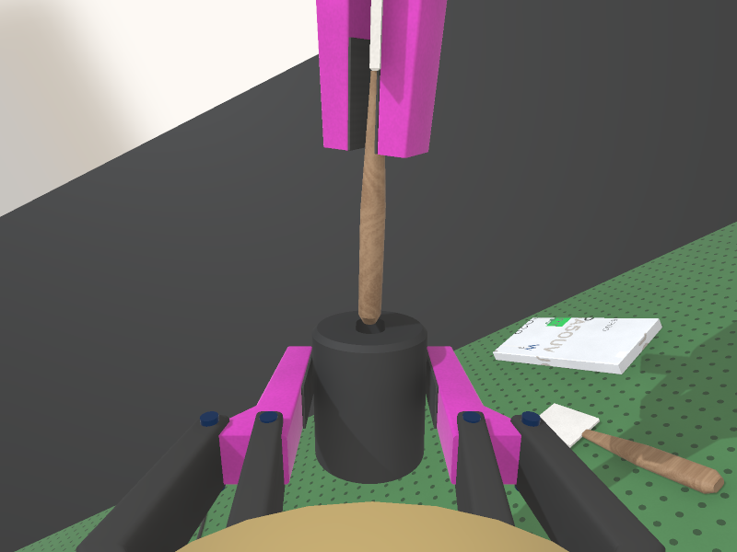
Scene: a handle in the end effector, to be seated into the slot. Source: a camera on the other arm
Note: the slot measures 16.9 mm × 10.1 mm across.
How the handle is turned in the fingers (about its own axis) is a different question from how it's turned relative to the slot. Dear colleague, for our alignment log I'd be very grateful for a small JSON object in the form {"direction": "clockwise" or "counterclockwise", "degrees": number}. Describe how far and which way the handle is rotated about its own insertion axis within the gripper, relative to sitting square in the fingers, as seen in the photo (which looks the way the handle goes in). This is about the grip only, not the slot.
{"direction": "counterclockwise", "degrees": 29}
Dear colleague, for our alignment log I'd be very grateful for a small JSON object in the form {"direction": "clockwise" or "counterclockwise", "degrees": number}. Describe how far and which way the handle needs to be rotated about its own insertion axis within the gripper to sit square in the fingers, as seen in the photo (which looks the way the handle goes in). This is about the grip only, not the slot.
{"direction": "clockwise", "degrees": 29}
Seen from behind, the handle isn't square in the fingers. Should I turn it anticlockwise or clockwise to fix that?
clockwise
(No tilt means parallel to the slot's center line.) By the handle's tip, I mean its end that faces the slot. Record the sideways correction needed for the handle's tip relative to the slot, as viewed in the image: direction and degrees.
Right, 2°
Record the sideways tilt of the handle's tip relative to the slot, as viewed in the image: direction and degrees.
Left, 2°
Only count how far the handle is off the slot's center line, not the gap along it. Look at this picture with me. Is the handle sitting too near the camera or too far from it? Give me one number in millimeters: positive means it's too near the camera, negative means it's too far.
-2.9 mm
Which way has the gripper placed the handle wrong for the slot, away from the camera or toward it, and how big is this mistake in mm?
Away from the camera, 2.9 mm.
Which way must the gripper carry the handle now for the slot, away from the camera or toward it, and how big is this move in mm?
Toward the camera, 2.9 mm.
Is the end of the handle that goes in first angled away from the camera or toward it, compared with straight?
away
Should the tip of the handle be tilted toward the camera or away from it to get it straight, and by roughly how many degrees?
Toward the camera, 12°
